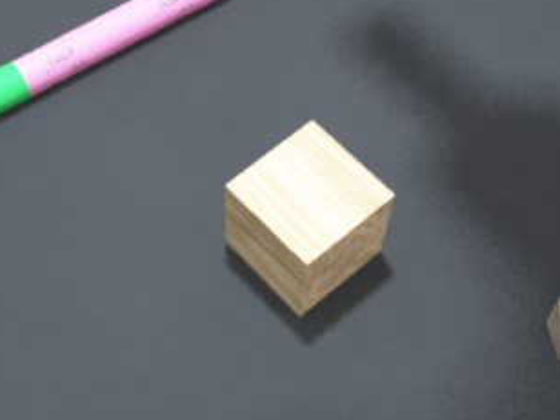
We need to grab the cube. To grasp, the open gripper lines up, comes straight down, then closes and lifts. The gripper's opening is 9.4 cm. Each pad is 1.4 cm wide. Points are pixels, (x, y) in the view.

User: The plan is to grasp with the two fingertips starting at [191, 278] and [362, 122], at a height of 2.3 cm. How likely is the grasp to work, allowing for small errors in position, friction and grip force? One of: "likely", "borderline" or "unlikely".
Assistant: likely
